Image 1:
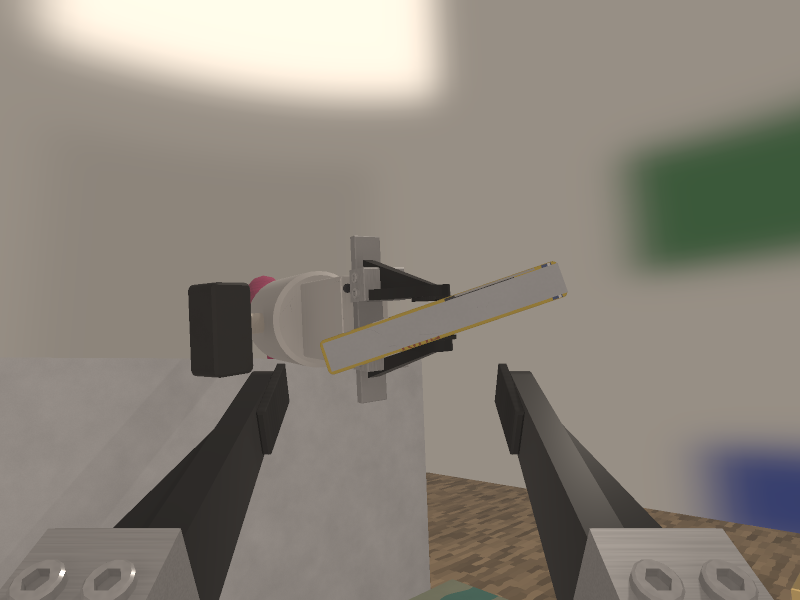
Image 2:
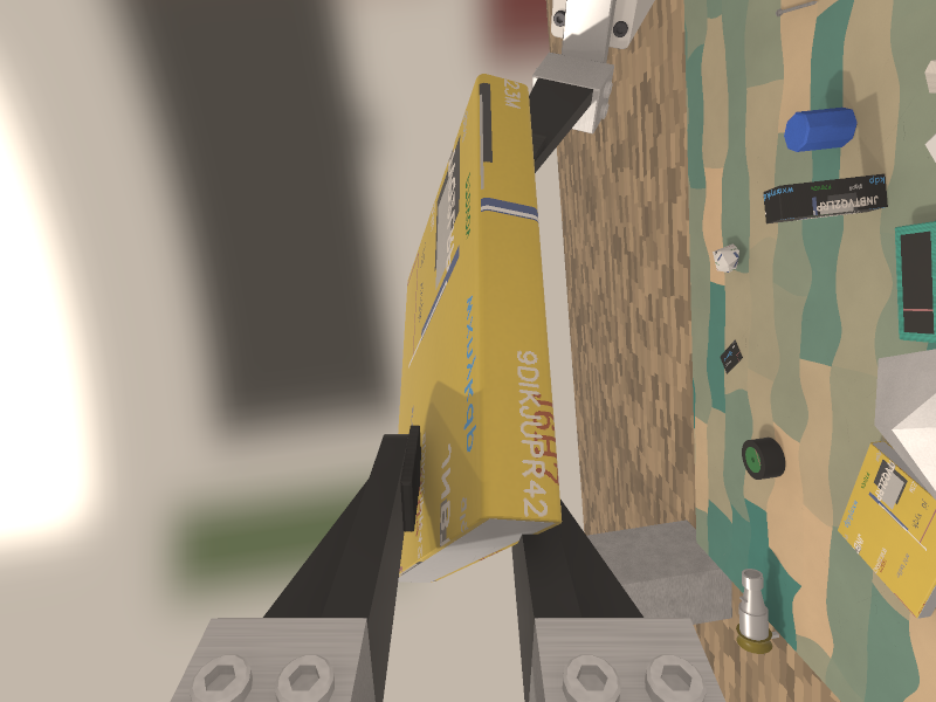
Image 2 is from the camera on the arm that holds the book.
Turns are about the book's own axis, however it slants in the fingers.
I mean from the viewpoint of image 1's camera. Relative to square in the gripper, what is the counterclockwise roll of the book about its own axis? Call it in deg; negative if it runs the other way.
16
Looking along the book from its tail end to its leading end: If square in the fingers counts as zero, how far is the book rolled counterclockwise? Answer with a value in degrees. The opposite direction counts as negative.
-16
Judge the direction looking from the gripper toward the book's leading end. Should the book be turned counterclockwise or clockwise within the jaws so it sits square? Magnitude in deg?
16 degrees counterclockwise
